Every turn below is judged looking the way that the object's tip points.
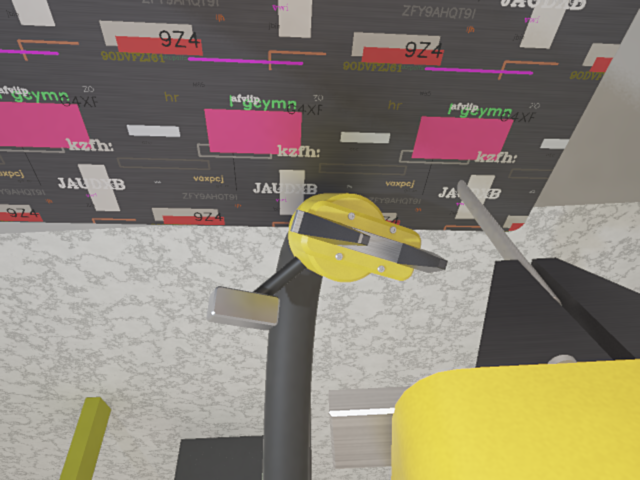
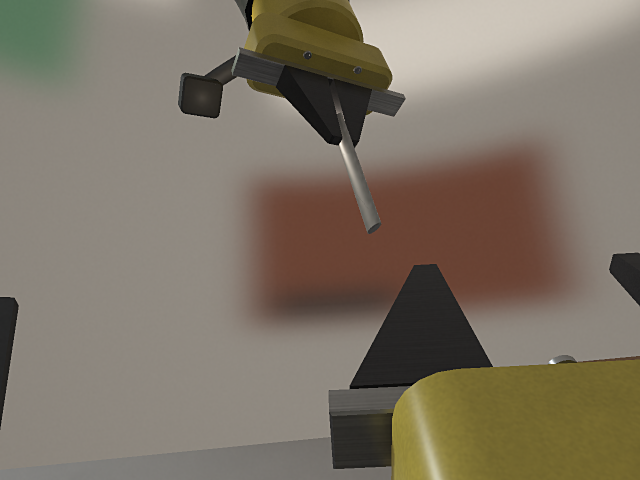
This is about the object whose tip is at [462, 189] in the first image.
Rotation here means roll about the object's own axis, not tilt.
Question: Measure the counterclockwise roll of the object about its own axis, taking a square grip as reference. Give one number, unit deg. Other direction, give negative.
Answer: 13
